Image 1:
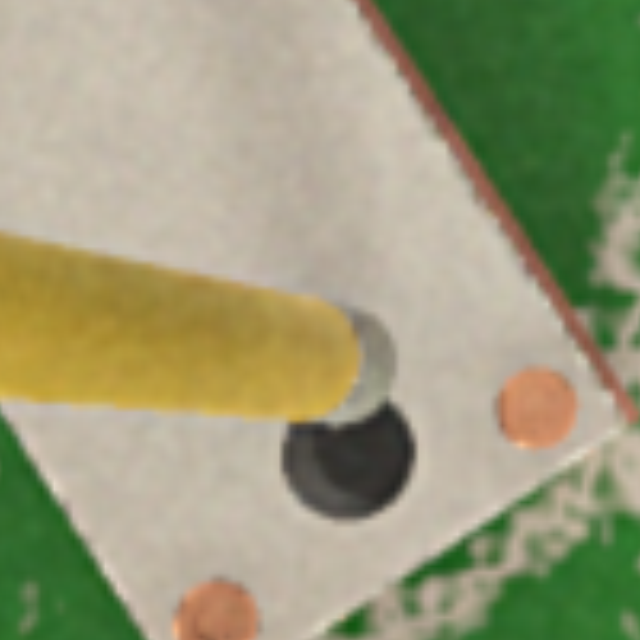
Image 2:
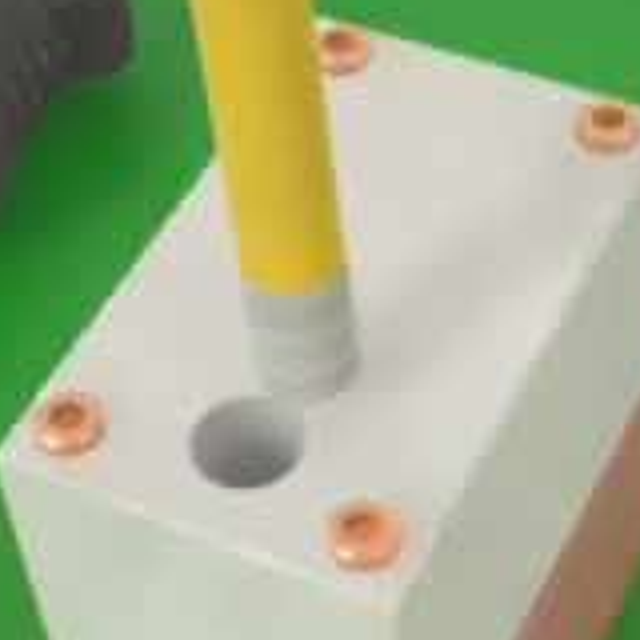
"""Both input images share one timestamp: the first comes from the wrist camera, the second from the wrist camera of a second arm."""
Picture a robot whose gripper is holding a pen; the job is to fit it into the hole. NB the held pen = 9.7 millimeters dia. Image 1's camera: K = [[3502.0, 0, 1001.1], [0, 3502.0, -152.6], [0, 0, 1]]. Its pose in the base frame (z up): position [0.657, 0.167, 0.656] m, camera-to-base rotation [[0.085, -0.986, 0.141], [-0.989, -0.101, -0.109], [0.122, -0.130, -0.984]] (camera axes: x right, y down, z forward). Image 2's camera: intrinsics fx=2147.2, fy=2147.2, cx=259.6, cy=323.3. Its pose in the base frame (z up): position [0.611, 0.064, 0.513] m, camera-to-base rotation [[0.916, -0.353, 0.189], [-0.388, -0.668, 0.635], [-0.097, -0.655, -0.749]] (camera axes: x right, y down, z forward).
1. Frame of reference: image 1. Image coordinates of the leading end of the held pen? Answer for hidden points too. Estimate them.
(341, 364)

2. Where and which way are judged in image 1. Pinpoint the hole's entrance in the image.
(348, 454)

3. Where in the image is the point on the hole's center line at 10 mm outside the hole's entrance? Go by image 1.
(340, 459)

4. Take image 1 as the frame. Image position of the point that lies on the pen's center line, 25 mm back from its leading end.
(260, 353)

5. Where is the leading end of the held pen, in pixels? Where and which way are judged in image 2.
(310, 375)

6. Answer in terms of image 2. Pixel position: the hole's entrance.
(247, 442)

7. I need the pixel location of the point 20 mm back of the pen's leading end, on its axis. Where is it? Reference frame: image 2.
(282, 198)

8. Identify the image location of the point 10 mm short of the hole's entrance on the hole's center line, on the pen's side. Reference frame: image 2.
(235, 373)

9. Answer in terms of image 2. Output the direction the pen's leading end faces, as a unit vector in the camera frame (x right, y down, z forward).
[0.14, 0.78, 0.61]

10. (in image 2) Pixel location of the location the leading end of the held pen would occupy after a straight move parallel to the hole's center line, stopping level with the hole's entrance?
(314, 405)

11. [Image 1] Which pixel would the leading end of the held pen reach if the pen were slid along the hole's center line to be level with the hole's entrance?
(344, 364)

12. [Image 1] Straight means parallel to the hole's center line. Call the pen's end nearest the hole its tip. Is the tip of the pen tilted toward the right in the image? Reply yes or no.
yes

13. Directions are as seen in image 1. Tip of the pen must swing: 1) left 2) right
1

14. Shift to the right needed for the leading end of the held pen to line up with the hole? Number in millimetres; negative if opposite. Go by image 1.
+0.5

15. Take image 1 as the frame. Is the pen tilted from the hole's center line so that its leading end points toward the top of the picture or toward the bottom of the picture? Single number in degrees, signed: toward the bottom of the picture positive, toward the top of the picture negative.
+3

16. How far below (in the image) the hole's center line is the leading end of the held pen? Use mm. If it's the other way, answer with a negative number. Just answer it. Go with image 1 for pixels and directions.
-7.4

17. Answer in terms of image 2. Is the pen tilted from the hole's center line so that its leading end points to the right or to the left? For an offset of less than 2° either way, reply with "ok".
ok

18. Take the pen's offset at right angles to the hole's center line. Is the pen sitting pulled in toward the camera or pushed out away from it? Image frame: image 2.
Pushed out away from the camera, 3.2 mm.

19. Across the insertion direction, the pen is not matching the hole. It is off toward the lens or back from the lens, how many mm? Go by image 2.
Back from the lens, 3.2 mm.
